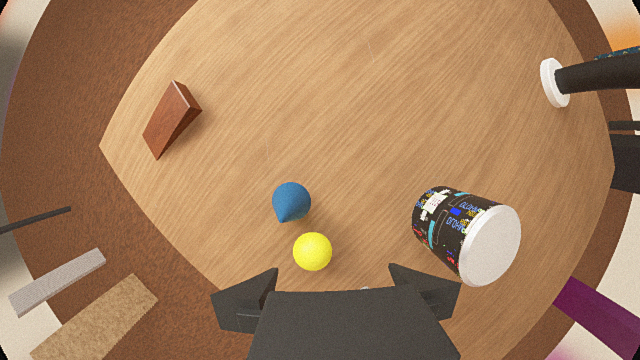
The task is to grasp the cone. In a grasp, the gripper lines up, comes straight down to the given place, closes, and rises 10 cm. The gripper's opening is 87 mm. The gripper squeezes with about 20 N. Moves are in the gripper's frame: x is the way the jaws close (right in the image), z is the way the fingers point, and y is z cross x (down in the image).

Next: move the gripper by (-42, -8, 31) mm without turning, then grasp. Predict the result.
The fingers miss it, and close on air.
